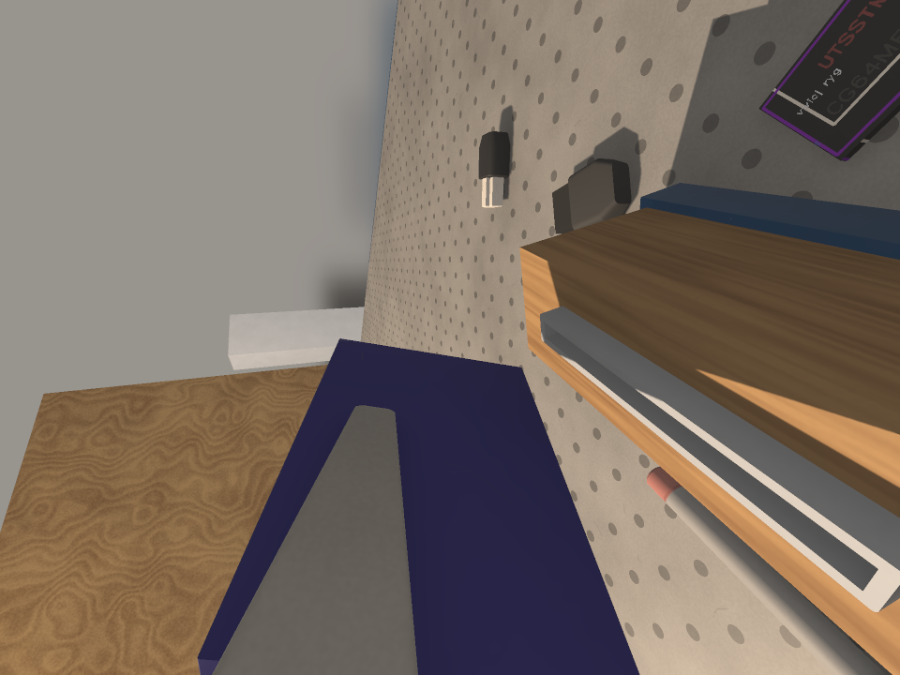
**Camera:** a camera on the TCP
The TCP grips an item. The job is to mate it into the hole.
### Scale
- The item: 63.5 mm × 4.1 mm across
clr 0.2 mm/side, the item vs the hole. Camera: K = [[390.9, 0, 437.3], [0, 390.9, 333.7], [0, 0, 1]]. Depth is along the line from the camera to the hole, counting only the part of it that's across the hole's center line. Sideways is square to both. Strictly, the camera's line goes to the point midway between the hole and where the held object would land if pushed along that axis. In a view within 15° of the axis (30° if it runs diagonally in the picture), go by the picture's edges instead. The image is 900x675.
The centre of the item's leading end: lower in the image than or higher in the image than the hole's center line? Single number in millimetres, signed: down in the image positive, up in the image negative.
4.1
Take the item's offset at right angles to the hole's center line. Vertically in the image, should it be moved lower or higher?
Higher
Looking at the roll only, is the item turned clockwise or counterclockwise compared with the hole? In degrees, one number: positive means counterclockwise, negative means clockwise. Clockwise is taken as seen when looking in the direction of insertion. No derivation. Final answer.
0
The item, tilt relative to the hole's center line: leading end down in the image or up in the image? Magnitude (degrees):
28° down
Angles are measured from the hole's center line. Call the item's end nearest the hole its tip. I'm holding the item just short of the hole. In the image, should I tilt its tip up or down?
Up
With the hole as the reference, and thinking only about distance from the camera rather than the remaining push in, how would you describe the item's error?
Further from the camera than the target
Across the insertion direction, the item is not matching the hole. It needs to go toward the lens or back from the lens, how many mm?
Toward the lens, 6.3 mm.
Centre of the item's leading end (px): [555, 472]
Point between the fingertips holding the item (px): [372, 428]
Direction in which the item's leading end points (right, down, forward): [0.98, 0.16, 0.10]
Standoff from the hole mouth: 18.0 mm
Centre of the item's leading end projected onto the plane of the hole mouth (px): [639, 435]
